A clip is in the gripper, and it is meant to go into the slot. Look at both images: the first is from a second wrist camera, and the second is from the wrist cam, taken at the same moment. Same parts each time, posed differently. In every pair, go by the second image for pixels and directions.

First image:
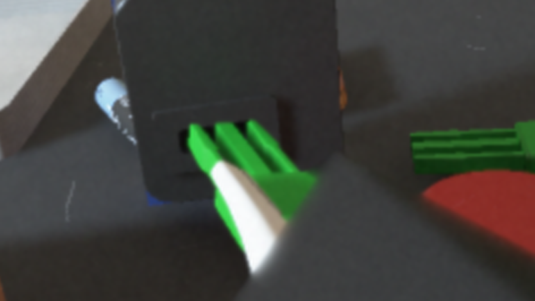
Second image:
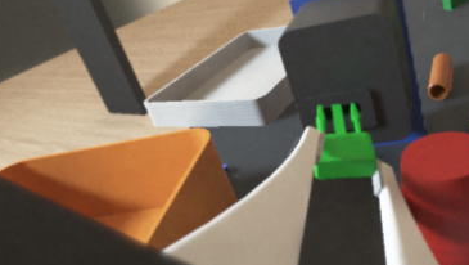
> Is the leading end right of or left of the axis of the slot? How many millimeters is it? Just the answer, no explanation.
2.2 mm left
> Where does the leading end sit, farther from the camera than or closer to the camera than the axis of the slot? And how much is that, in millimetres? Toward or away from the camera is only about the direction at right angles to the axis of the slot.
6.7 mm closer
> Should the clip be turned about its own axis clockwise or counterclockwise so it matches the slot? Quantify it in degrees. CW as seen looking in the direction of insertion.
12° counterclockwise
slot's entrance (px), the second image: (340, 112)
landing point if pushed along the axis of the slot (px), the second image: (339, 99)

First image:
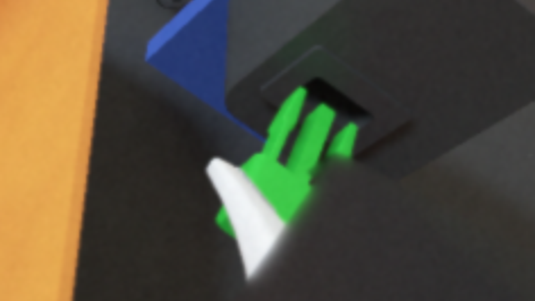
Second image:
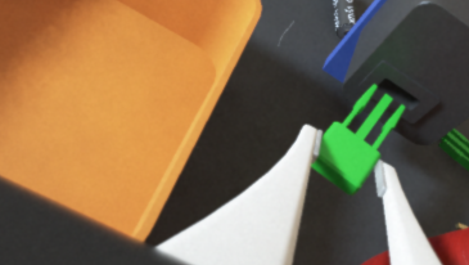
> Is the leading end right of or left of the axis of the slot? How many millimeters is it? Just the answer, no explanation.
4.5 mm left
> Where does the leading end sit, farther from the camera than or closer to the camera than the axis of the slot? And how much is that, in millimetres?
1.9 mm closer
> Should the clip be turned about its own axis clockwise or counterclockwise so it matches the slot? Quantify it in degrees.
9° clockwise
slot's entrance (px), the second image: (398, 94)
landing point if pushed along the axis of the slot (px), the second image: (389, 89)

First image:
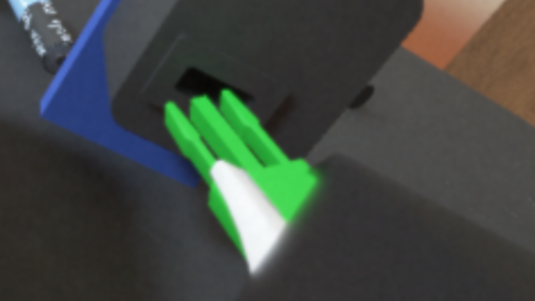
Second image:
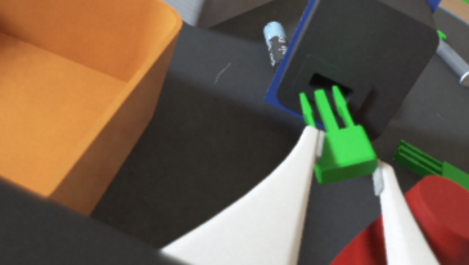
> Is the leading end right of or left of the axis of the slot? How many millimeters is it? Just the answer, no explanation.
4.6 mm left
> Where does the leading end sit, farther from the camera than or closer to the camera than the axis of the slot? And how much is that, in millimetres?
2.3 mm farther
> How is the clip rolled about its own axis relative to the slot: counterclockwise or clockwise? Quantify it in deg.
32° counterclockwise
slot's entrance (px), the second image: (331, 87)
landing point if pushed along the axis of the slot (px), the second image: (320, 90)
